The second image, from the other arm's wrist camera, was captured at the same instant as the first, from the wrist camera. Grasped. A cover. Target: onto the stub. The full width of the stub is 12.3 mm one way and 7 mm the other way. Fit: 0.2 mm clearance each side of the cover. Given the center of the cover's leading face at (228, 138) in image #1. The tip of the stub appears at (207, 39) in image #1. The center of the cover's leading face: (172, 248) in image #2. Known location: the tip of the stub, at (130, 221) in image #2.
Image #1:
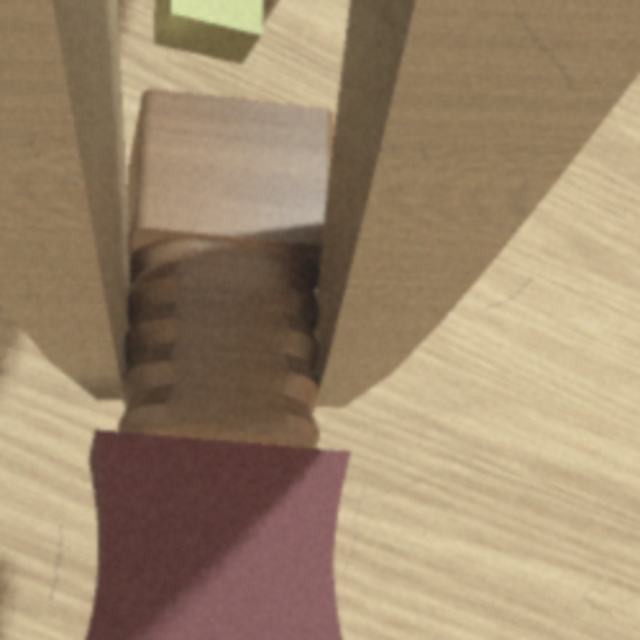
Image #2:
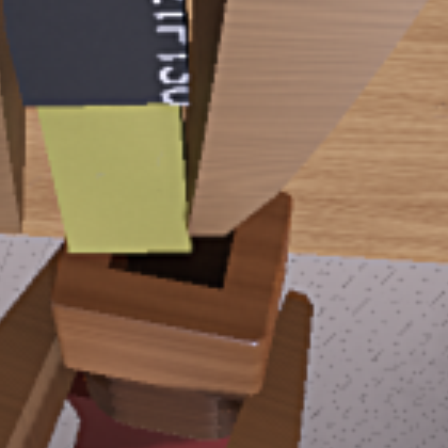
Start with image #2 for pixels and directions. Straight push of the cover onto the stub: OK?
No. Turn the cover 12 deg clockwise, as seen from its rear end. Shift the cover 4 mm left and 2 mm towards the camera. Then push it straight on.

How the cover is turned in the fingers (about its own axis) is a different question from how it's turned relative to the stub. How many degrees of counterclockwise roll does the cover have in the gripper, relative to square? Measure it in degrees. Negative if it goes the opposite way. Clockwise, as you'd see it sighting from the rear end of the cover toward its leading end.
-8

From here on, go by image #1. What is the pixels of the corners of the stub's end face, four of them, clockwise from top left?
(171, 12), (262, 34), (241, 64), (153, 44)

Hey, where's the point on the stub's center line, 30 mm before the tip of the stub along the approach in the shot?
(204, 245)

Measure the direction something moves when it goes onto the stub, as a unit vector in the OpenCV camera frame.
[0.01, -0.92, 0.39]

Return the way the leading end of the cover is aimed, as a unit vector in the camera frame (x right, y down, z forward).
[0.03, -0.92, 0.40]

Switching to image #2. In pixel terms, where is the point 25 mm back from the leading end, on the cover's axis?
(175, 329)

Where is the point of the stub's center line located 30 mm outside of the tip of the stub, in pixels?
(145, 325)

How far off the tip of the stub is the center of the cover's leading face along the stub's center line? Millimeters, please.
13 mm

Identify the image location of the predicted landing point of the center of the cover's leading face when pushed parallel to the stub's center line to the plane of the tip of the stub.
(167, 200)

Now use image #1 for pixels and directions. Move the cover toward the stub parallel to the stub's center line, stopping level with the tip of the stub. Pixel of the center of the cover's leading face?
(228, 55)
